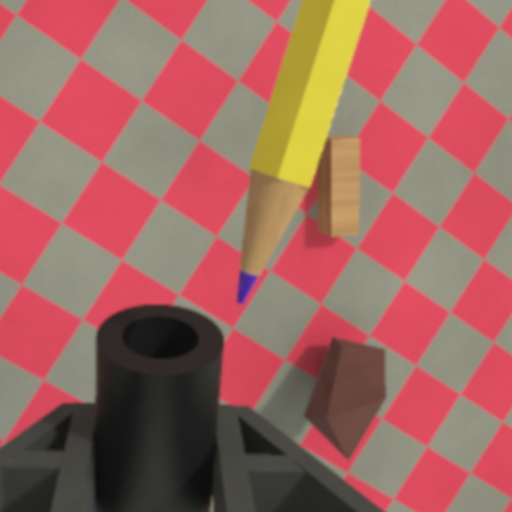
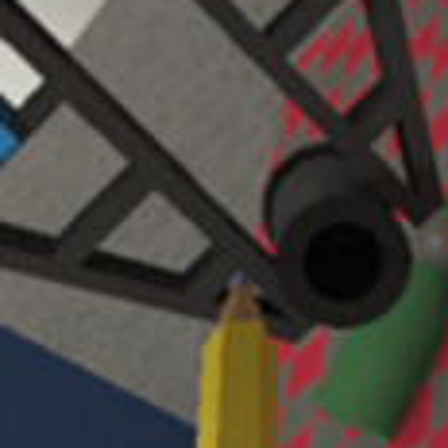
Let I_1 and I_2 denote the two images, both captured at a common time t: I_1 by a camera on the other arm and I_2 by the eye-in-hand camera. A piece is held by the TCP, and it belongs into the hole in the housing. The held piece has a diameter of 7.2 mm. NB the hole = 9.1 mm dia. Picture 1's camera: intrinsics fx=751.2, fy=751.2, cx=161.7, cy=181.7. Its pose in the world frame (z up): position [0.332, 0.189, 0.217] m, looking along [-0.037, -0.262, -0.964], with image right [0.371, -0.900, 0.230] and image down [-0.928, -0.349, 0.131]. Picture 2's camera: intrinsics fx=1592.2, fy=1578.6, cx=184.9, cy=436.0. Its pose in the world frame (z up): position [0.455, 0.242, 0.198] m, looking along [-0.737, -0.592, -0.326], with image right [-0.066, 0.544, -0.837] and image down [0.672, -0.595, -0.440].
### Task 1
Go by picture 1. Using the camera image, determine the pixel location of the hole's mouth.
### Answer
(160, 336)
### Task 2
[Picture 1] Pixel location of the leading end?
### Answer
(239, 303)
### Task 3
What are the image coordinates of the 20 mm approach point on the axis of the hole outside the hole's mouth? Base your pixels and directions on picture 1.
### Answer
(167, 177)
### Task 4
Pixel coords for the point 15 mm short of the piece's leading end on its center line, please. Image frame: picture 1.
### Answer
(283, 165)
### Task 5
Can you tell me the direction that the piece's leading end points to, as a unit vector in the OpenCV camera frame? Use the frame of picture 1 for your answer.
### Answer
[-0.29, 0.95, 0.10]
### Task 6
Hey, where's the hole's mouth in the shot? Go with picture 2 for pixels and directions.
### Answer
(343, 262)
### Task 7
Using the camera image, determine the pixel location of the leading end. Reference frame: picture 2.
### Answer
(242, 277)
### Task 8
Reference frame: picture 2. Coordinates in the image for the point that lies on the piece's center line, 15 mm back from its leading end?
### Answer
(240, 355)
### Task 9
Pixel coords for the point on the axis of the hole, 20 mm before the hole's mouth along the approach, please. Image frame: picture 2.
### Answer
(354, 295)
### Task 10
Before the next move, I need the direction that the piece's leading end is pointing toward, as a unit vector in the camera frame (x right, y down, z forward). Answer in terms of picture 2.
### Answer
[0.04, -0.60, 0.80]
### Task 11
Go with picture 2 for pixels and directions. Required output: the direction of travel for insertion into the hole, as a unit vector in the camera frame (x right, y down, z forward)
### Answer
[0.05, -0.27, 0.96]
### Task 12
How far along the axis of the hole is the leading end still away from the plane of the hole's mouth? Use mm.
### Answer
9.4 mm
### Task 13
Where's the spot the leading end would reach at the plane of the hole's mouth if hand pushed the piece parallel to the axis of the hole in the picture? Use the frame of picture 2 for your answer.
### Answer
(243, 262)
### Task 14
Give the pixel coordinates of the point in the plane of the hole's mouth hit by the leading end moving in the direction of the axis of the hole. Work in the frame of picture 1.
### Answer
(232, 378)
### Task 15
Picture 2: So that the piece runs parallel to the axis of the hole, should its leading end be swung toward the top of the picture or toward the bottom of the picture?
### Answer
Down
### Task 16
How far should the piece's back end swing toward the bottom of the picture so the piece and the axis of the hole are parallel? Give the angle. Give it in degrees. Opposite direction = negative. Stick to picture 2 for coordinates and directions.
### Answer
-21
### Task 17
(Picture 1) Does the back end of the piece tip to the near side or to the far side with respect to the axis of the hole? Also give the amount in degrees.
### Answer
16° to the far side
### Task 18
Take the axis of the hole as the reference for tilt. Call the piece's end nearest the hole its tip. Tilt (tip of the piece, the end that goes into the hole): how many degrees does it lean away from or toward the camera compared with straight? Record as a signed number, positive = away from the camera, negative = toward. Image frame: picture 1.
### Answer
-16°
